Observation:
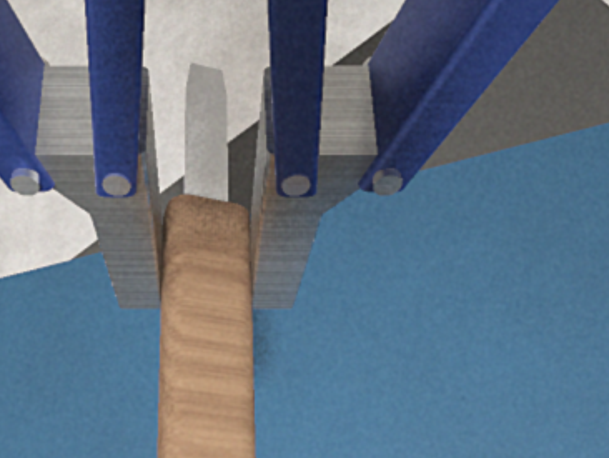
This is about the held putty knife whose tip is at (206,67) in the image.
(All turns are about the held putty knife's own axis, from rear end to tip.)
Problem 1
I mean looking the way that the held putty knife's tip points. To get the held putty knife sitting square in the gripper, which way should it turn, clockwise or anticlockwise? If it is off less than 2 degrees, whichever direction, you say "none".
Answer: anticlockwise

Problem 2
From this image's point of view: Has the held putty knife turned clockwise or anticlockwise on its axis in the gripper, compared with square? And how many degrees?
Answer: 15 degrees clockwise
